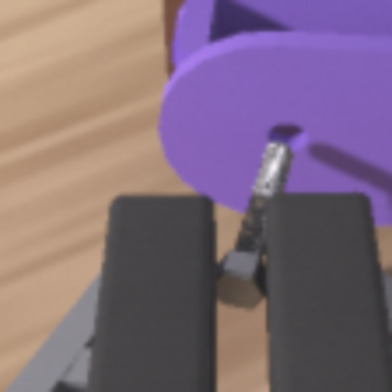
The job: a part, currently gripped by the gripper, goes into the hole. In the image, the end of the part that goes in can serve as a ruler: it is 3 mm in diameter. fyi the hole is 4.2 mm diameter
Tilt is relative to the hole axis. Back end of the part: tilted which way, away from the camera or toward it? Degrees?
Toward the camera, 7°

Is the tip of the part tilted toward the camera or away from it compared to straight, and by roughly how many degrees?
Away from the camera, 7°

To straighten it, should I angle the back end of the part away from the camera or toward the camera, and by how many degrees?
Away from the camera, 7 degrees

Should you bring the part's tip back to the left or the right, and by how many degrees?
The left, 8°
